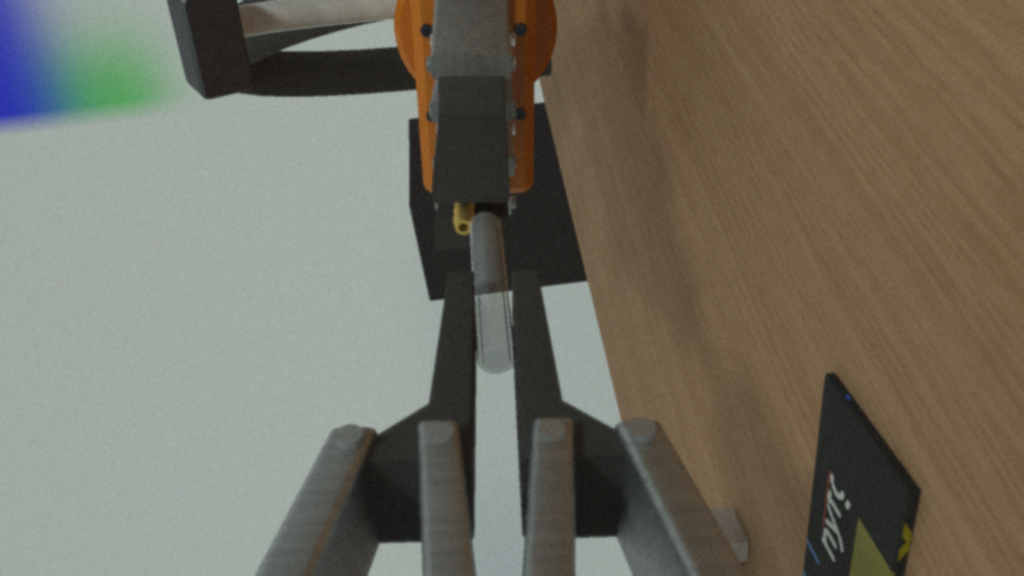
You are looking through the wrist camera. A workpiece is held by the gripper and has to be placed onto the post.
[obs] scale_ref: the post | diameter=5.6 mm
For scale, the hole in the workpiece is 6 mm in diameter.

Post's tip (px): [463, 227]
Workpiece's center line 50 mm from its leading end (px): [495, 351]
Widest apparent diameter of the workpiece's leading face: 31 px
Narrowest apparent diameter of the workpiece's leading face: 26 px
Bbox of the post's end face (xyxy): [455, 220, 471, 234]
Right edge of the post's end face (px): [471, 227]
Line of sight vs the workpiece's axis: 33.3°
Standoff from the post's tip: 0.4 mm
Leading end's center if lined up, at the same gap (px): [463, 228]
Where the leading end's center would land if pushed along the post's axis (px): [485, 223]

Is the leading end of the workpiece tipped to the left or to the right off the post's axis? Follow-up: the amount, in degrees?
Left, 2.6°

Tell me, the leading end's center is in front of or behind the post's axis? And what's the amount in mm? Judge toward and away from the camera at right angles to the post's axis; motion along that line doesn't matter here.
In front, 1.3 mm

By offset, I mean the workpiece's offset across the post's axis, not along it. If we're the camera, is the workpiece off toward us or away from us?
toward us

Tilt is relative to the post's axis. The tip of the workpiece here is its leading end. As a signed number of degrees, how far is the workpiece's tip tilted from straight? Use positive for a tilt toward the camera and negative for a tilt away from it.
+3.4°
